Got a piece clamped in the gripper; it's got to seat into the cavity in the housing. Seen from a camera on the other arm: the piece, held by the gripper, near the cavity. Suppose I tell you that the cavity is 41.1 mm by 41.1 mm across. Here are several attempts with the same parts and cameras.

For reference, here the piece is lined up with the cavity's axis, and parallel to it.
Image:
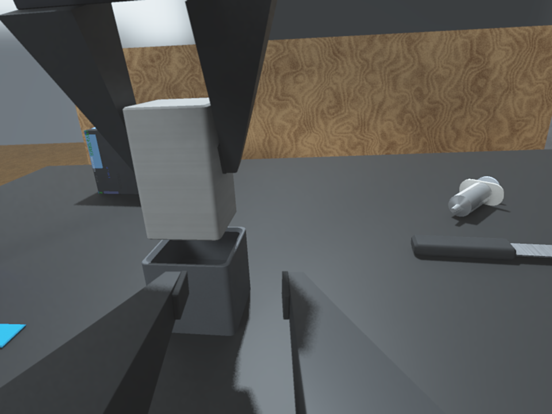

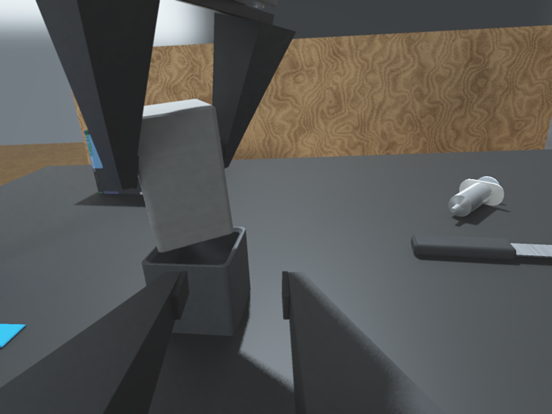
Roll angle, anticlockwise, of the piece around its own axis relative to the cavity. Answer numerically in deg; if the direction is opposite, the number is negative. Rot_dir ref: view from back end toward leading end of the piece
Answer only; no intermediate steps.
31

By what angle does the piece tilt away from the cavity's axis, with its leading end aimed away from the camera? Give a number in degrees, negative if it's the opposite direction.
2

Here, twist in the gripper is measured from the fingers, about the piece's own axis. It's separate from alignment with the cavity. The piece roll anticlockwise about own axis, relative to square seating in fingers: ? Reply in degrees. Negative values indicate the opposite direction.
-31

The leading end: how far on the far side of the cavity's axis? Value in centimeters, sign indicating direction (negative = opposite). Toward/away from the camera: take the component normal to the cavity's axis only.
-0.05
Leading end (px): (190, 228)

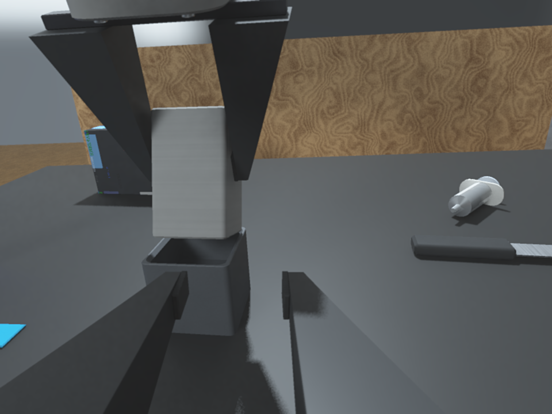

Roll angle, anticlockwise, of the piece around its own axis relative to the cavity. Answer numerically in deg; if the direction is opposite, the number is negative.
1

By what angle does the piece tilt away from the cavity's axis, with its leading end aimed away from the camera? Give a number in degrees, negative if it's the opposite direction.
-18

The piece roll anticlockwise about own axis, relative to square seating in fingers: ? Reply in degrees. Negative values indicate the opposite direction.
-1

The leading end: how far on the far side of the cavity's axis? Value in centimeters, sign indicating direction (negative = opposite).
-0.16
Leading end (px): (200, 234)

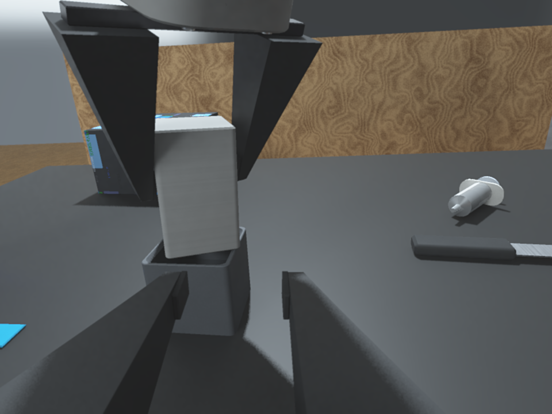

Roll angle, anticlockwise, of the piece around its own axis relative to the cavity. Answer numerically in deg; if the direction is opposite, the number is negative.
25

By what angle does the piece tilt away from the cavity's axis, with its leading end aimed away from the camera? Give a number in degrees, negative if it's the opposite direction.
1

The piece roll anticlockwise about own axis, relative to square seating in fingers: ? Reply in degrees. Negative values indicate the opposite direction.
-20

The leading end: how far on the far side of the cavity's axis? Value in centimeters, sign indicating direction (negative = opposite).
0.37
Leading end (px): (200, 238)
